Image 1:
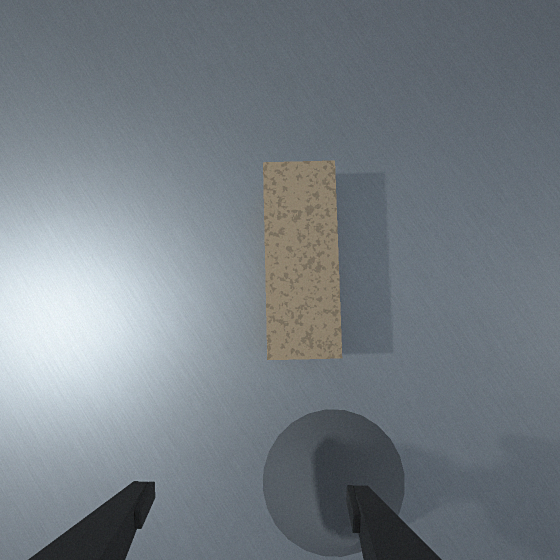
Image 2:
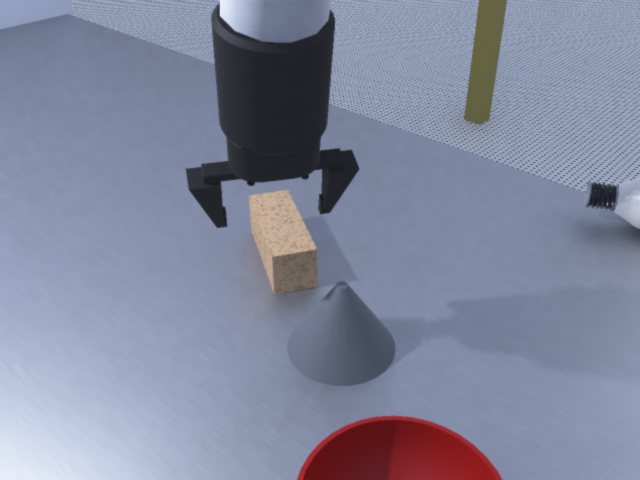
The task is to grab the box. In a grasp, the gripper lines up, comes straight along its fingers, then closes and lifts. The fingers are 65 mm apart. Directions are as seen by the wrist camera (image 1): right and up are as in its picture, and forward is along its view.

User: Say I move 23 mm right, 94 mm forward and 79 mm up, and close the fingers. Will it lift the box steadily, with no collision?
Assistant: Yes.
